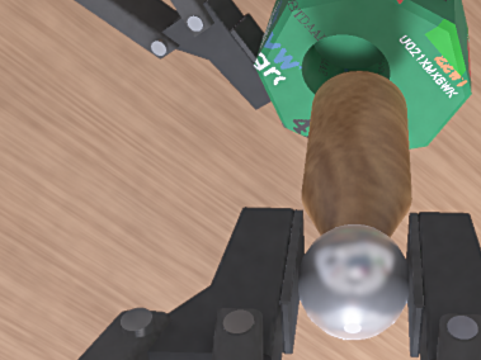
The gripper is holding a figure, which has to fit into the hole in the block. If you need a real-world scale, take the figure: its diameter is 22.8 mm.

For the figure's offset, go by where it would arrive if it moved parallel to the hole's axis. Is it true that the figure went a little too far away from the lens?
No
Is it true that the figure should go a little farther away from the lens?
Yes
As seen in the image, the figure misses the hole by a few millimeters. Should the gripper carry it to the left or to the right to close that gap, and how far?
To the left, 4.8 mm
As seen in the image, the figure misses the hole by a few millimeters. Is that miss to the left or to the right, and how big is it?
To the right, 4.8 mm
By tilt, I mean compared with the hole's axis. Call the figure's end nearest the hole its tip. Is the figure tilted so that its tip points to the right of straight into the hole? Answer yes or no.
no
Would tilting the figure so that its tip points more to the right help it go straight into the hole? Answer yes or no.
yes
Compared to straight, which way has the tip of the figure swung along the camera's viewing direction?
Away from the camera
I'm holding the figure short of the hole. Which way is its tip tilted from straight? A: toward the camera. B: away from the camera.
B
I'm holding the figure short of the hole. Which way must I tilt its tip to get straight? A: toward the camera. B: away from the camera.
A
